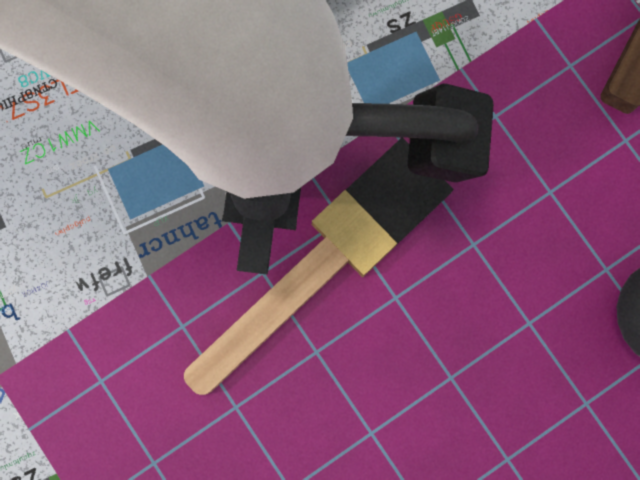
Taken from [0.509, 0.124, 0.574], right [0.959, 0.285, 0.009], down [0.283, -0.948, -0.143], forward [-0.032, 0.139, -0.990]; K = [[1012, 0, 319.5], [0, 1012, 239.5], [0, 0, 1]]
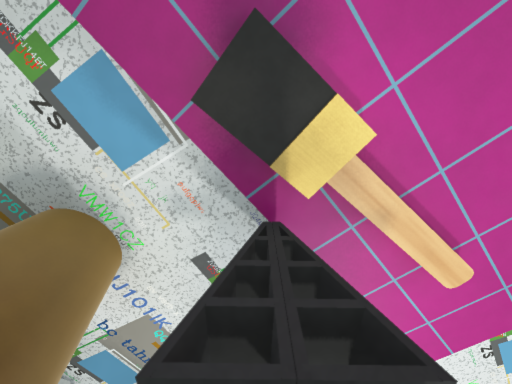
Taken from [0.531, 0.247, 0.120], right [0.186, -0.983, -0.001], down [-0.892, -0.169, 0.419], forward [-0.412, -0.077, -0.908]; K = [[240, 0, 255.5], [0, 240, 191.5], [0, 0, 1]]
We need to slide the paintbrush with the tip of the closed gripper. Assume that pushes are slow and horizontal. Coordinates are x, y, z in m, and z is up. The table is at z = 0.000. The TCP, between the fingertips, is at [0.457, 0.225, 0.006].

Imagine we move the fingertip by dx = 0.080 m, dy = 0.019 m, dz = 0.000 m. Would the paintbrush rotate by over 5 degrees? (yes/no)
yes

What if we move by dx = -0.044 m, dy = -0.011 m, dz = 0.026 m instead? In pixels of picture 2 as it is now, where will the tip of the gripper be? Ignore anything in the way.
[276, 326]
